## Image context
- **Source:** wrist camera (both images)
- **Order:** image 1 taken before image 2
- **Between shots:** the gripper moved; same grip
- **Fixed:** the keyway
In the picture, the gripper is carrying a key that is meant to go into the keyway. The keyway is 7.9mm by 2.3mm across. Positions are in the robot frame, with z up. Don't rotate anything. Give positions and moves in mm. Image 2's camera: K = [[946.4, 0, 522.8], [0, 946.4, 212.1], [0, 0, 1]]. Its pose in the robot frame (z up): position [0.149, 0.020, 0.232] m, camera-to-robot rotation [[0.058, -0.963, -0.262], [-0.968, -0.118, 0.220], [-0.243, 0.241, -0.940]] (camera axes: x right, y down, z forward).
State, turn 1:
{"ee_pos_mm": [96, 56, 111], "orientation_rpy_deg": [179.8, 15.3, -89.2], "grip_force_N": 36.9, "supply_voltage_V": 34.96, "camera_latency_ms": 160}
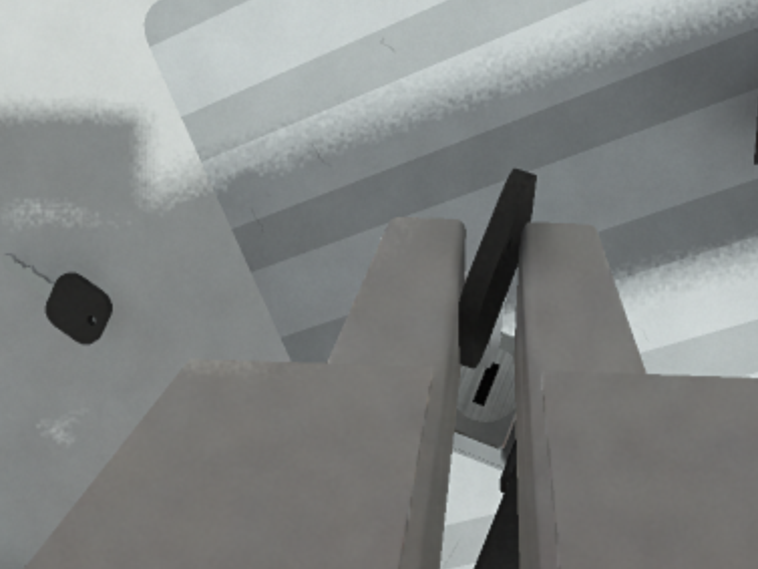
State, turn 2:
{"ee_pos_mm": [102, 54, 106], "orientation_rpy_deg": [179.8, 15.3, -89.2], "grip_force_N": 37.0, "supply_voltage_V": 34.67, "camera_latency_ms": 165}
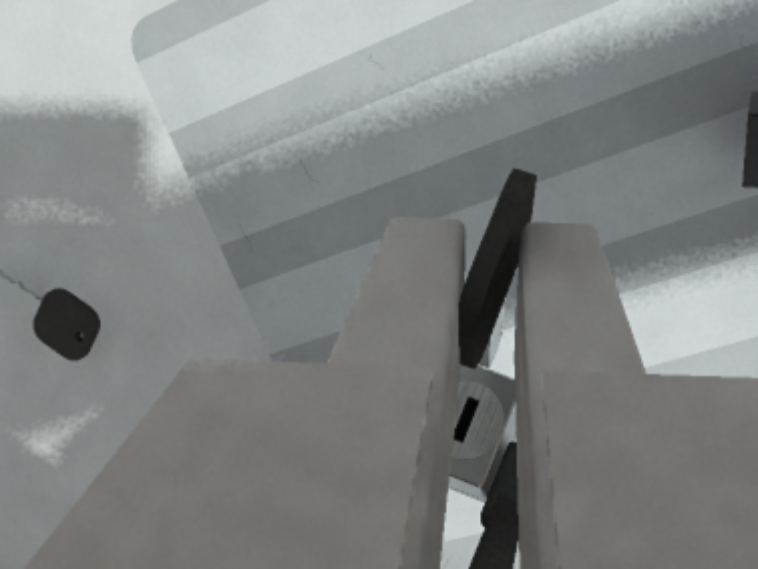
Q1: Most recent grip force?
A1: 37.0 N
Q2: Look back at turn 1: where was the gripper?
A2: [96, 56, 111]
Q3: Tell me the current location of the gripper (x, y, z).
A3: [102, 54, 106]
